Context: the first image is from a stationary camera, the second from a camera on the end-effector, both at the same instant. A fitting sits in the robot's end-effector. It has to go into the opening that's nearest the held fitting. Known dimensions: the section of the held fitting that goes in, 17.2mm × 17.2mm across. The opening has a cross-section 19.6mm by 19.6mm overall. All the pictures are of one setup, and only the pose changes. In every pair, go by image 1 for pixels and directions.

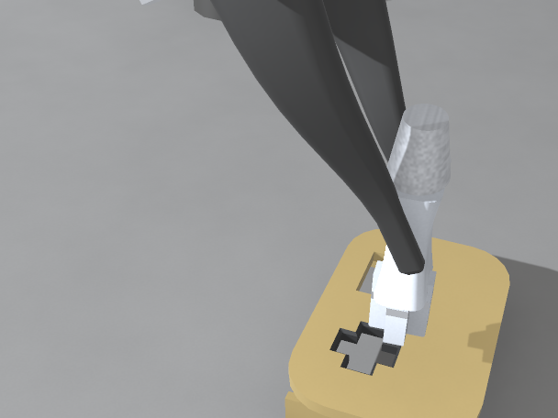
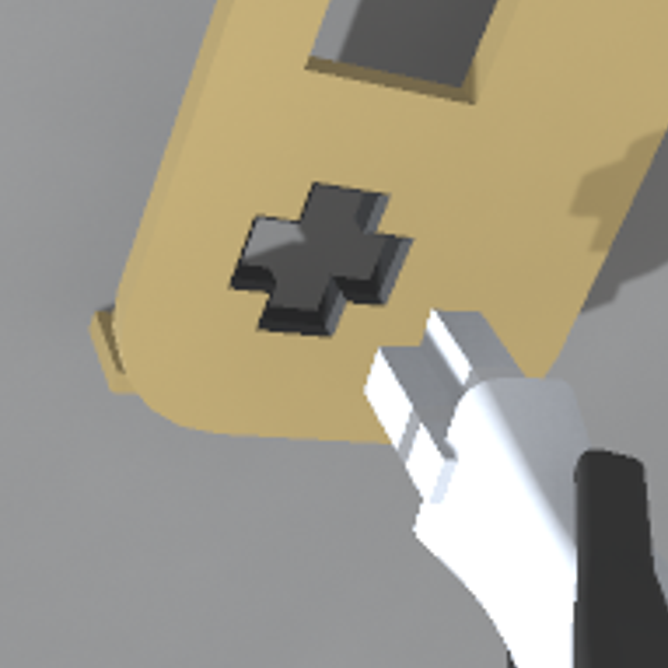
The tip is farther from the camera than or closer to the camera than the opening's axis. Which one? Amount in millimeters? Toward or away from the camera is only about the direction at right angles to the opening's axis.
4.6 mm closer
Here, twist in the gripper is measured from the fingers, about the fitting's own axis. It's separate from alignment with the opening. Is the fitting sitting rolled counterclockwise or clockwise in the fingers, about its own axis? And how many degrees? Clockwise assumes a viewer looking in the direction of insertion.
1° clockwise
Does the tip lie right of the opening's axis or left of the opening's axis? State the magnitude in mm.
9.2 mm right
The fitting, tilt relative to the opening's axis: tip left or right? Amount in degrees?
0°
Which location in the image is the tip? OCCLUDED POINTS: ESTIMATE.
(398, 324)
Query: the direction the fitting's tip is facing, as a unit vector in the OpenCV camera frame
[-0.05, 0.74, 0.67]
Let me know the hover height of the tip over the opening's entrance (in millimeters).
16.9

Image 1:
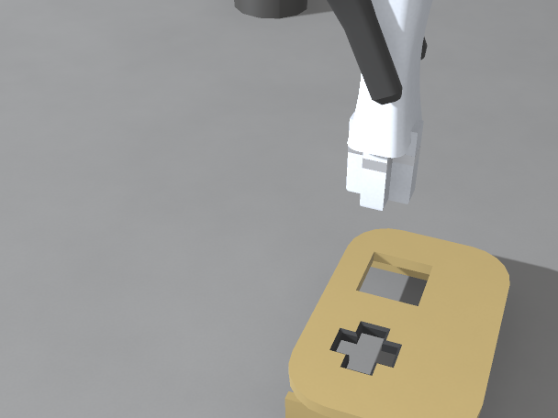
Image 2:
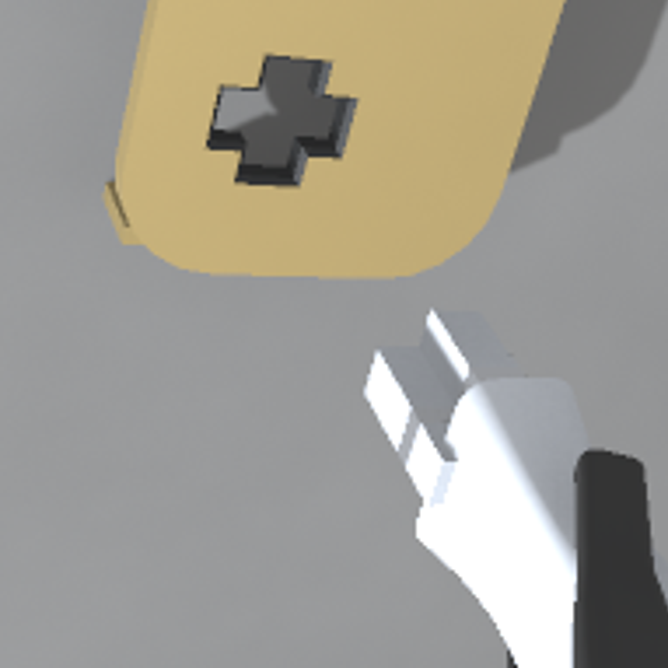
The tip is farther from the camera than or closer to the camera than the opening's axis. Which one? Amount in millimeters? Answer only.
0.0 mm
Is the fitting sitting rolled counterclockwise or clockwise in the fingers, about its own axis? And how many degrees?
0°
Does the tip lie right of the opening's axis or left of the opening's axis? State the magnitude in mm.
0.0 mm
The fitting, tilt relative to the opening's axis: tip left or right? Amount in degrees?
0°
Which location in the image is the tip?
(380, 191)
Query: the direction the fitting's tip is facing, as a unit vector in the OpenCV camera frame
[-0.05, 0.74, 0.67]
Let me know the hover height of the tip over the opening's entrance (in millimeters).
61.9

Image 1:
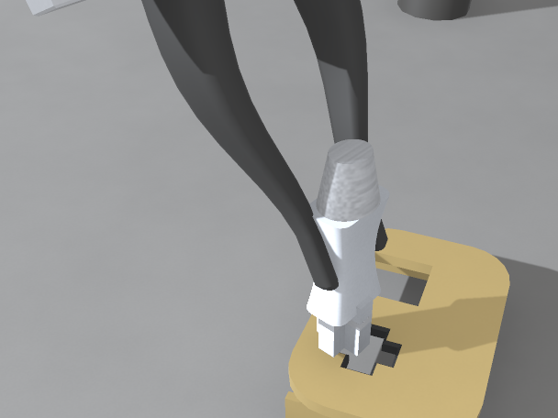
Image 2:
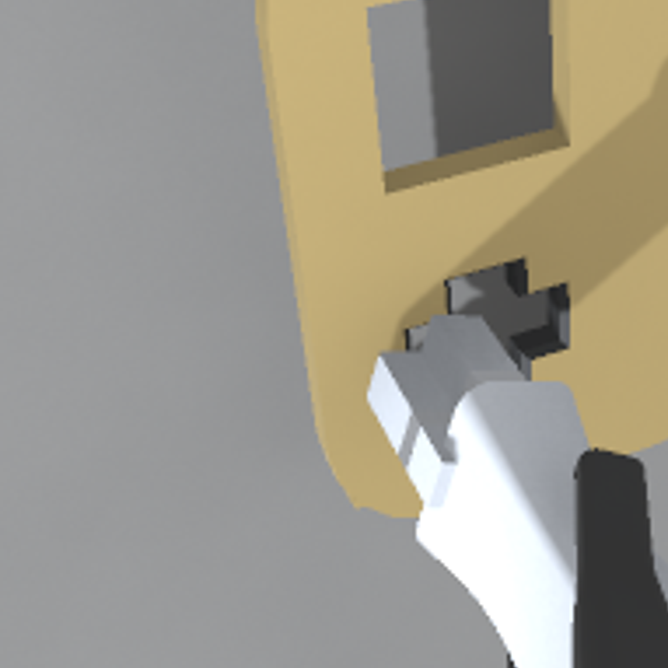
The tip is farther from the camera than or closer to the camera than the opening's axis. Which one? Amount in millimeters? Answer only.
1.2 mm farther
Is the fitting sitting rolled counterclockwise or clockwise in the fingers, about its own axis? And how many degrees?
0°
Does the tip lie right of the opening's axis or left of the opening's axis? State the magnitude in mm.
7.8 mm left
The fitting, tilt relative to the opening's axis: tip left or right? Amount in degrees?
1° right
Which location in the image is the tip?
(342, 338)
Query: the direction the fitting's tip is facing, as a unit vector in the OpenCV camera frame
[-0.04, 0.74, 0.67]
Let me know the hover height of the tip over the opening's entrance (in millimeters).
2.0
